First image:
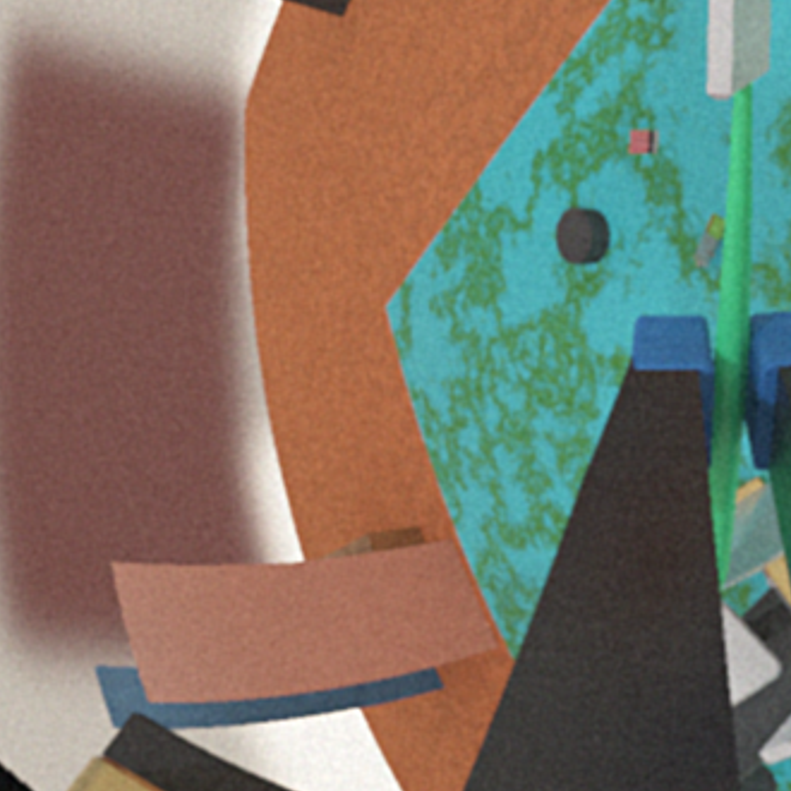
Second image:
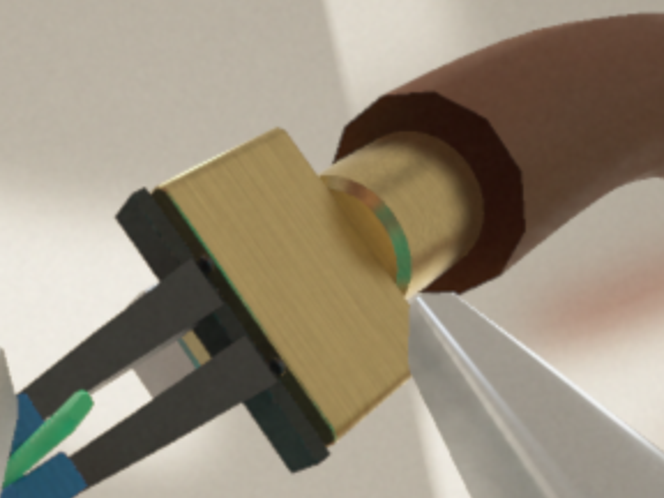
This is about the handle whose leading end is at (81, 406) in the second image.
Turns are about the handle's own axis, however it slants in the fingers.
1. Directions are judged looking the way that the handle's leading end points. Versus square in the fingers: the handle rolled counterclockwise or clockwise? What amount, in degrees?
17 degrees clockwise
